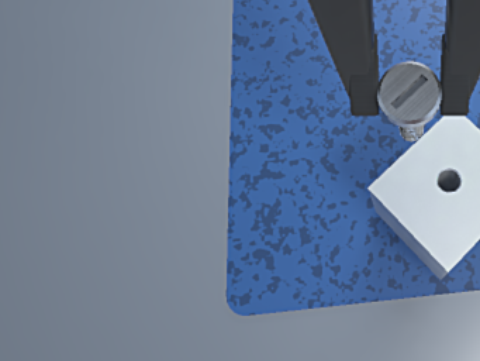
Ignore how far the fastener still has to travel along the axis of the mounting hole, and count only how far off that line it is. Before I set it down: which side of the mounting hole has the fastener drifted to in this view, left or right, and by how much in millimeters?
Left, 15 millimeters
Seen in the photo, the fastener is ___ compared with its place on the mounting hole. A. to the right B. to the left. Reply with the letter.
B
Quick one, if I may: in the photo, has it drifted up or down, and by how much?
Up, 8 mm
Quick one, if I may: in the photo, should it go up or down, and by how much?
Down, 8 mm
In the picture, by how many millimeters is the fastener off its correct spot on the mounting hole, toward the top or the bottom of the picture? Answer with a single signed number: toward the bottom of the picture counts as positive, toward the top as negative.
-8 mm
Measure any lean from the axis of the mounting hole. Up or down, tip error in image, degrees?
Up 8.4°
